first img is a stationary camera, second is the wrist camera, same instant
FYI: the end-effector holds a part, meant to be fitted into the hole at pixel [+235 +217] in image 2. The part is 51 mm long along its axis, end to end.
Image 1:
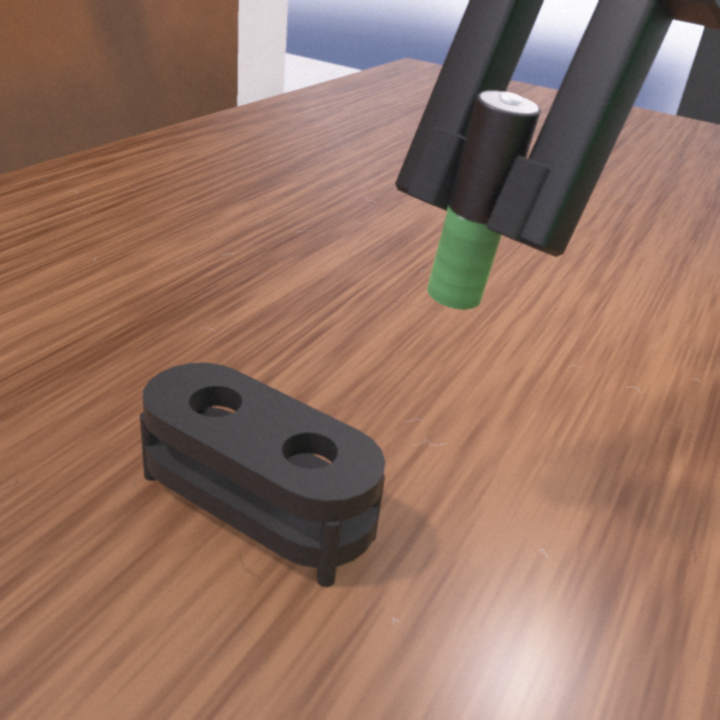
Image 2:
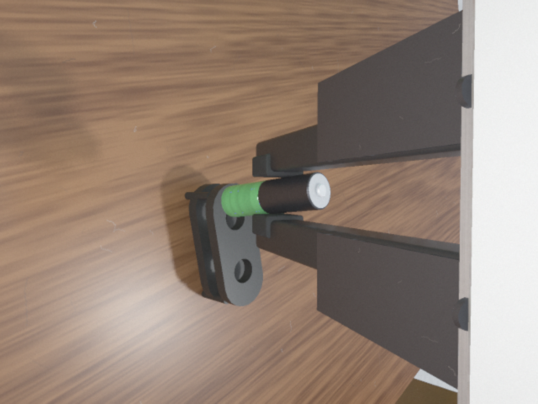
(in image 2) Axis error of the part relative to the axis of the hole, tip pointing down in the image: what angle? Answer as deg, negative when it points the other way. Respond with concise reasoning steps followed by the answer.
Tip at (233, 201)
50 mm back along its center line: (319, 190)
If it were straight, that would be at (320, 203)
The difference has a component of 13.0 px up in the image
At about 2.68 px/mm, that's 13.0 / 2.68 = 4.9 mm
Its tail end leans asin(4.9 / 50) = 6° that way, so its tip points down in the image
Answer: 6
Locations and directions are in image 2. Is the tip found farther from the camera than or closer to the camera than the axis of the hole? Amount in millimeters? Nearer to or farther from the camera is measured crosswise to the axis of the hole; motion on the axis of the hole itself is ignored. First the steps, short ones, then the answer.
Image 2: tip at (233, 201), hole at (235, 217)
Image 1: tip at (453, 295), hole at (310, 450)
Let g be the gap along the axis, d the offset away from image 2's camera, and s the offset downward in image 2
s ≈ -8.4 mm
In image 2 it looks -1.7 mm out along the axis: 0.66 g + 0.75 d + 0.02 s = -1.7
In image 1 it looks 42.0 mm out along the axis: 0.77 g - 0.42 d + 0.48 s = 42.0
Solving: g = 39.6 mm, d = -36.9 mm
Answer: 36.9 mm closer
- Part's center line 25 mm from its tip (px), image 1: (479, 206)
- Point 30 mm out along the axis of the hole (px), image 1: (317, 353)
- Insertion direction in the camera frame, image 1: [-0.10, 0.84, 0.54]
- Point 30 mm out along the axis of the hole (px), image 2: (272, 220)
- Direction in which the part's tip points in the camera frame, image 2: [-0.71, 0.08, 0.70]
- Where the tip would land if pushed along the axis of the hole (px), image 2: (183, 200)
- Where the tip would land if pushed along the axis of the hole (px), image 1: (430, 418)
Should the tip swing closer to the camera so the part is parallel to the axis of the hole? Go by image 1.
Yes
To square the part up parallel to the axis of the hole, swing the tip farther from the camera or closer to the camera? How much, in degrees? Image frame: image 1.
3 degrees closer
